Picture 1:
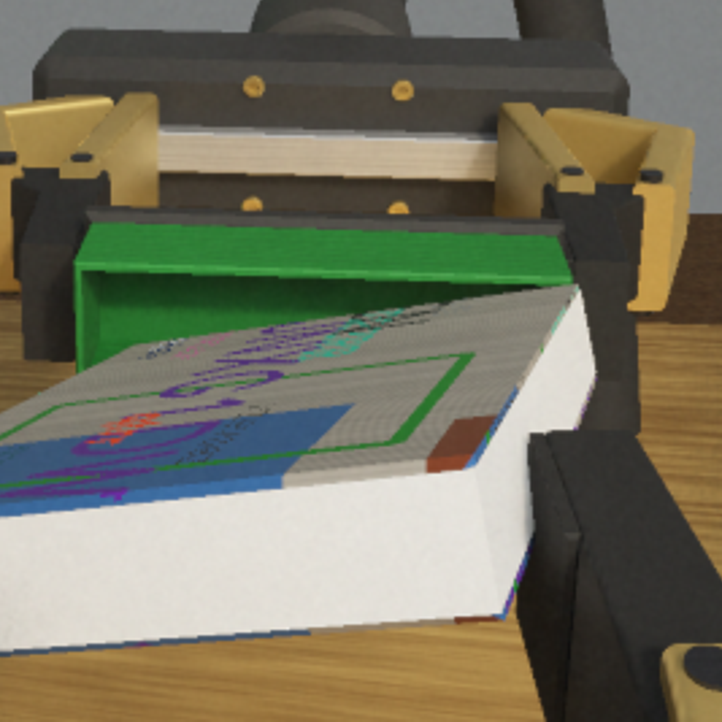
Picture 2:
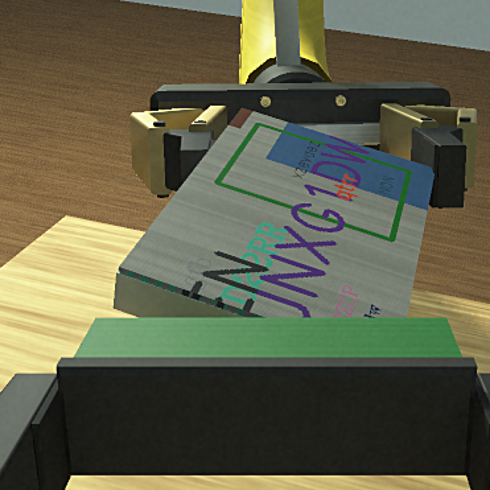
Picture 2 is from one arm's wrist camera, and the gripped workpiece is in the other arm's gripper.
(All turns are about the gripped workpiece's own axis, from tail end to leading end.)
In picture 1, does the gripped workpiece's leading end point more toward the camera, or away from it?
Away

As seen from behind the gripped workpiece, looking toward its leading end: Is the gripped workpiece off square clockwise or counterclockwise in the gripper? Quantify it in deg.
11 degrees counterclockwise

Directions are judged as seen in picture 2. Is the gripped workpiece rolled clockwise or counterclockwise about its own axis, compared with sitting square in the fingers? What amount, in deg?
11 degrees clockwise

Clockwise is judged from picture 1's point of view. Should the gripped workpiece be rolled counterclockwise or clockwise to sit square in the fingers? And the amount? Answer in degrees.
11 degrees clockwise

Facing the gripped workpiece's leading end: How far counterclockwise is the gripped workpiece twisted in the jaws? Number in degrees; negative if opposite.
-11
